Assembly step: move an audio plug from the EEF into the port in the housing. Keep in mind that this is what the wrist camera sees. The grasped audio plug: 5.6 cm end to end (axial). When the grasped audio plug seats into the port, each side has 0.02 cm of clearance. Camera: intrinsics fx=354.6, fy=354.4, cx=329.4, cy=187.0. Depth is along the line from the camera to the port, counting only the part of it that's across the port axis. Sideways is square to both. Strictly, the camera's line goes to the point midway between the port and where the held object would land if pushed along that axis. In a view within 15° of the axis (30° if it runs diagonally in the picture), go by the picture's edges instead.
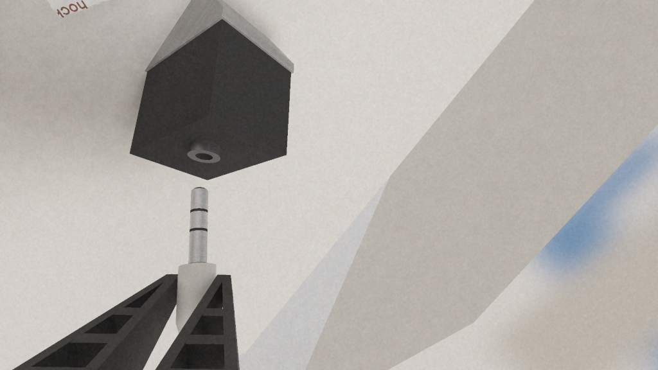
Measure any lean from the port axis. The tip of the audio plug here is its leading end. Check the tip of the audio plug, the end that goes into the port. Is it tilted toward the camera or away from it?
Away from it
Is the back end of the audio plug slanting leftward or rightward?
It slants rightward.
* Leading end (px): (199, 189)
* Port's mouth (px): (204, 156)
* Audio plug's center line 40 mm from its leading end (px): (196, 294)
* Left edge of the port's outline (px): (195, 155)
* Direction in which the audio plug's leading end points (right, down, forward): [-0.11, -0.93, 0.36]
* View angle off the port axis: 67 degrees
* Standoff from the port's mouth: 14 mm
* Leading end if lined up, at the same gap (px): (199, 189)
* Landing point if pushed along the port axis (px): (204, 156)
